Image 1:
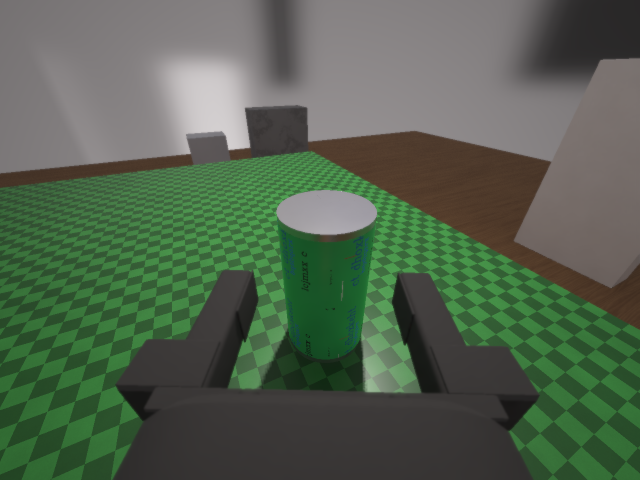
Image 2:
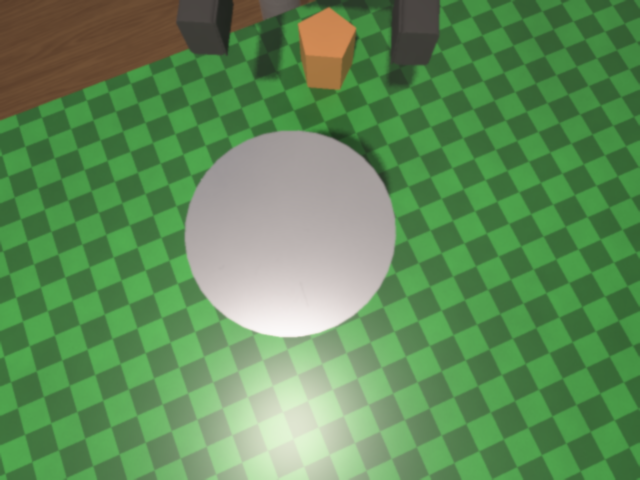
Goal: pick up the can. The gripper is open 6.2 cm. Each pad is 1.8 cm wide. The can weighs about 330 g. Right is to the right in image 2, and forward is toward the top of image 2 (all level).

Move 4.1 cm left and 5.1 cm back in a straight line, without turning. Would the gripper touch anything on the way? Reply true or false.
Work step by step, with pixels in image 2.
Path of the gripper's tip: (307, 44) to (184, 179)
Height above the table: 11.7 cm to 11.7 cm
After 4.6 cm, a finger hits the can at (312, 134).
Answer: true
